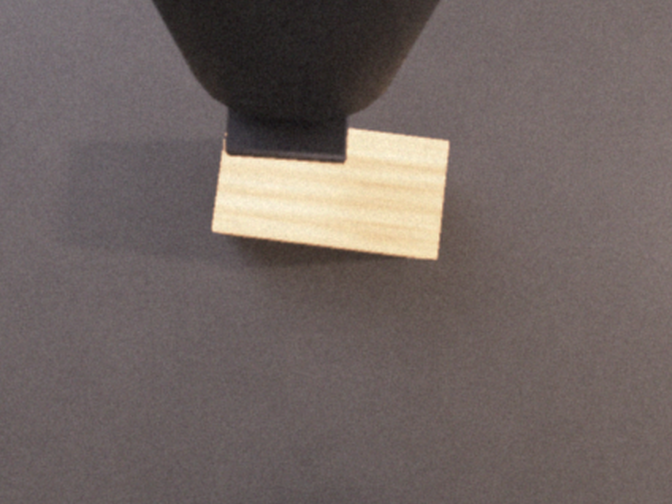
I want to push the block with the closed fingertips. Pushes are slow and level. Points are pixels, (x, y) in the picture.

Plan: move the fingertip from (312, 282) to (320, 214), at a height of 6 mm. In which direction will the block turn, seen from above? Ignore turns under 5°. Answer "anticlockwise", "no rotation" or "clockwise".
no rotation
